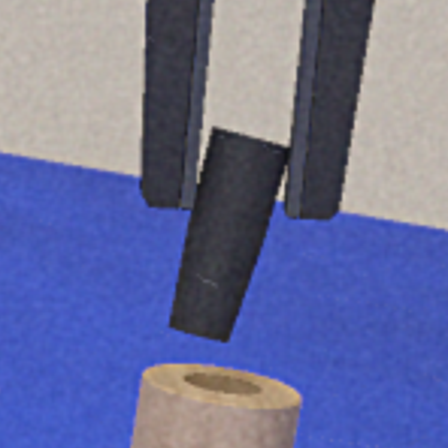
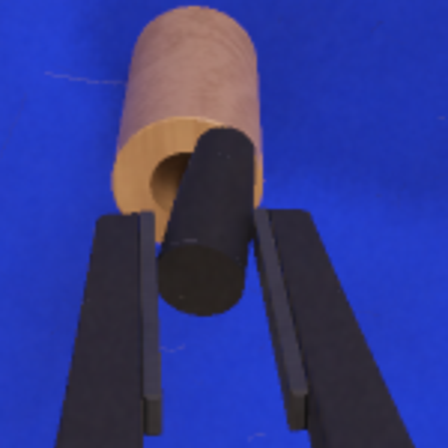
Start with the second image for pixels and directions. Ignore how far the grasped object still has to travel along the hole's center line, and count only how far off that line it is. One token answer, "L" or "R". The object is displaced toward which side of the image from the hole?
R
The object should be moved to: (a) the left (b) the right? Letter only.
a
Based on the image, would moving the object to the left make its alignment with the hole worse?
No
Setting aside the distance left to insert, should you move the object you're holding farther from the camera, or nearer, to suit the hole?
Farther
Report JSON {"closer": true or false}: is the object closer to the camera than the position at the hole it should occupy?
{"closer": true}
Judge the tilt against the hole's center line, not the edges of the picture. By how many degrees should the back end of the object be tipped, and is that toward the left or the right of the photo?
6°, toward the right.
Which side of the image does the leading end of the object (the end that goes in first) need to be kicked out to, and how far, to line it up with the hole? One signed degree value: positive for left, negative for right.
6°
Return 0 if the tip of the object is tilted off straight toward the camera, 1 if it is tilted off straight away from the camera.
0
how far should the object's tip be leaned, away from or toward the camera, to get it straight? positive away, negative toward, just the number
+7°
